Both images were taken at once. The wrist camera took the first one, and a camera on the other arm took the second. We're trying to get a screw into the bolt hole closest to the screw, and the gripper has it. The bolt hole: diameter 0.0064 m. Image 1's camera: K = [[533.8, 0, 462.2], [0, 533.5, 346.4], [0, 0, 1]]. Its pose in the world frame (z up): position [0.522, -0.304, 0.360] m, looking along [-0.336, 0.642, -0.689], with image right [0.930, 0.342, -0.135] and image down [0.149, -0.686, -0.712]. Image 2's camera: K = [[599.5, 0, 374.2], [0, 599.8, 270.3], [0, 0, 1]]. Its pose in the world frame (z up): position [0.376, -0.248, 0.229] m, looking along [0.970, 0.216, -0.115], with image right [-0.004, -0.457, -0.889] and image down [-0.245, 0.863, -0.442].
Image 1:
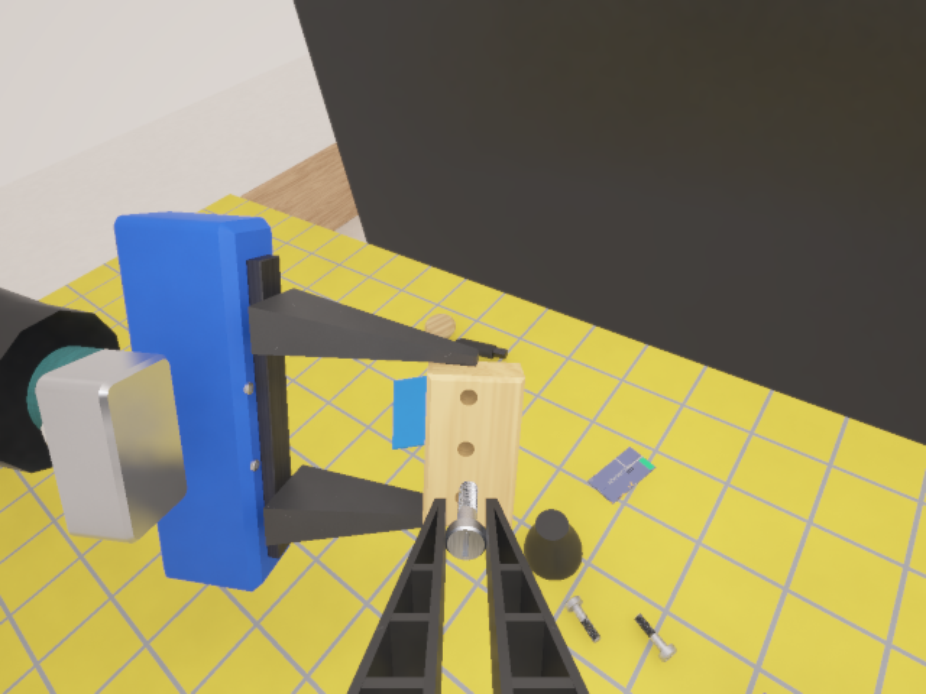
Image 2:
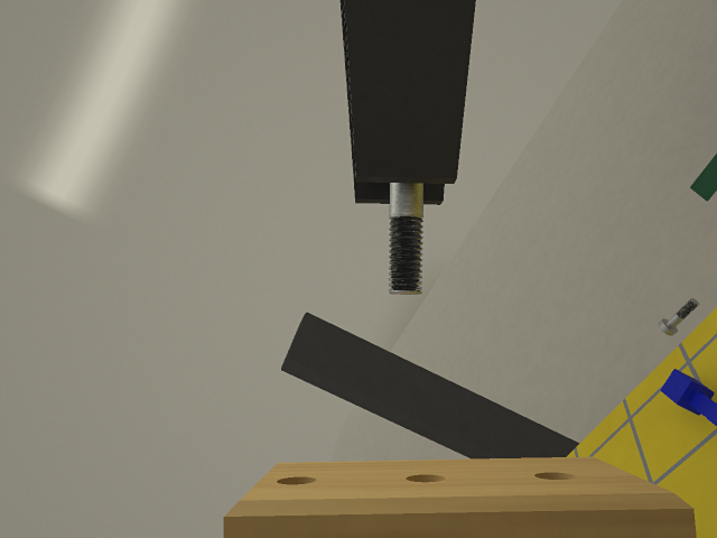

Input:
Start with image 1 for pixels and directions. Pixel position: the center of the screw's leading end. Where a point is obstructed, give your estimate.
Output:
[468, 488]
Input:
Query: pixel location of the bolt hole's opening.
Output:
[465, 449]
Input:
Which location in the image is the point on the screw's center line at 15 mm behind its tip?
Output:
[467, 518]
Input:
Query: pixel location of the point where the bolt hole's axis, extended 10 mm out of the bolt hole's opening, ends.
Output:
[466, 463]
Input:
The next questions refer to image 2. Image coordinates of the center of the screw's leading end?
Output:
[405, 293]
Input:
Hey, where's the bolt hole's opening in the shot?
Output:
[425, 478]
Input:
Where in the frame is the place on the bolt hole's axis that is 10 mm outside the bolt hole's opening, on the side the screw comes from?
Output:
[423, 415]
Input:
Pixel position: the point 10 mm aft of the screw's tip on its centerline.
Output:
[406, 235]
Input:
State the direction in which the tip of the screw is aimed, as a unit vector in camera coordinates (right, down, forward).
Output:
[-0.02, 1.00, -0.09]
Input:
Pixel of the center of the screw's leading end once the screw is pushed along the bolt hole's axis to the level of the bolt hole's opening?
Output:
[410, 478]
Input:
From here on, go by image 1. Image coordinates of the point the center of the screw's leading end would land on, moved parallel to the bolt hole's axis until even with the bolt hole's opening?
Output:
[465, 443]
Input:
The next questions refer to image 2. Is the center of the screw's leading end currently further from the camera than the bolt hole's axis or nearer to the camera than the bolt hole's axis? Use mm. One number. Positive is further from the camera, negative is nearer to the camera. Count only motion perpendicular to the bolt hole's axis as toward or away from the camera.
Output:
0
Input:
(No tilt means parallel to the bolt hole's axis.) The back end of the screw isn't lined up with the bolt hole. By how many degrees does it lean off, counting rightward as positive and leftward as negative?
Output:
+2°
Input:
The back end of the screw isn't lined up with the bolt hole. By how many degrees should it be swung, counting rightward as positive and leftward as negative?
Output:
-2°
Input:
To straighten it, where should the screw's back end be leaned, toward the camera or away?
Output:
It should be leaned away from the camera.
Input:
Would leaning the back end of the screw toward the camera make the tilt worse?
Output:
Yes
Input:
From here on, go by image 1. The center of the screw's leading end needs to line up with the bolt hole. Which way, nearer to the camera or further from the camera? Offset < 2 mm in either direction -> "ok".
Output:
Further
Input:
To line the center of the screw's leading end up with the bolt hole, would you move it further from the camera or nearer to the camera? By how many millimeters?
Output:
3 mm further
